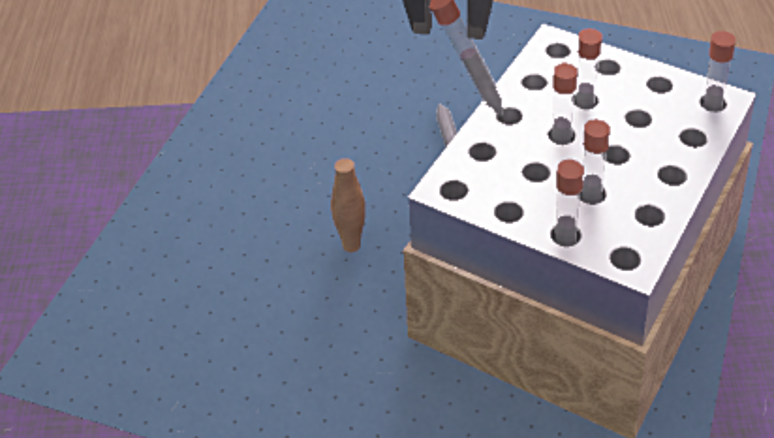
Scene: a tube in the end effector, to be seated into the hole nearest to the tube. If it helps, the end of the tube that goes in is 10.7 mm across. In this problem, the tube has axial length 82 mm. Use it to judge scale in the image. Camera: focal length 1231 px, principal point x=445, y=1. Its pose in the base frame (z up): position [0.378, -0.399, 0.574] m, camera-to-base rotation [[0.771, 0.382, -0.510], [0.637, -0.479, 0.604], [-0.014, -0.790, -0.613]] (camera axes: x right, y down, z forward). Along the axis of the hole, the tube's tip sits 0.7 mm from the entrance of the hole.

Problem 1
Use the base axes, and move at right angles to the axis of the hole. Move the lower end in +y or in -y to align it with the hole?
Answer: +y
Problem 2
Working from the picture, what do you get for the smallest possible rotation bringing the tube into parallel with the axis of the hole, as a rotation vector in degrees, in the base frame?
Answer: [-12, 20, 0]
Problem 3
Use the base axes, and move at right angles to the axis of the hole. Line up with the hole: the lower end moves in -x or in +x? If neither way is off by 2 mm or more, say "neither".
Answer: +x
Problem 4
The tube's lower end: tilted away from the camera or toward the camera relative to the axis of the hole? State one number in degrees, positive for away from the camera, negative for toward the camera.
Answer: -2
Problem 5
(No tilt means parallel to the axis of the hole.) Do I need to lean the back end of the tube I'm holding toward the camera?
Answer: Yes.
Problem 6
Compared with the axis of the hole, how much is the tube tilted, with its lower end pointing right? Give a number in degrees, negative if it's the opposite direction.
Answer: 23
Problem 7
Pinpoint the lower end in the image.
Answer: x=501, y=114
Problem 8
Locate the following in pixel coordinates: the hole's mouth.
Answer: x=509, y=115
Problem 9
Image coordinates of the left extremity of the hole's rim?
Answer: x=495, y=115
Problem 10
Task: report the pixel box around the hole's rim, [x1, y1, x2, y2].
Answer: [495, 106, 522, 125]
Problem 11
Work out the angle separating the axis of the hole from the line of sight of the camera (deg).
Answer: 47
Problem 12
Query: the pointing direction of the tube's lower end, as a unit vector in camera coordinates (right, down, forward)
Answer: [0.40, 0.75, 0.52]
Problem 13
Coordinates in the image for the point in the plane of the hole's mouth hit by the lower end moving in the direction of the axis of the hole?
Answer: x=501, y=115
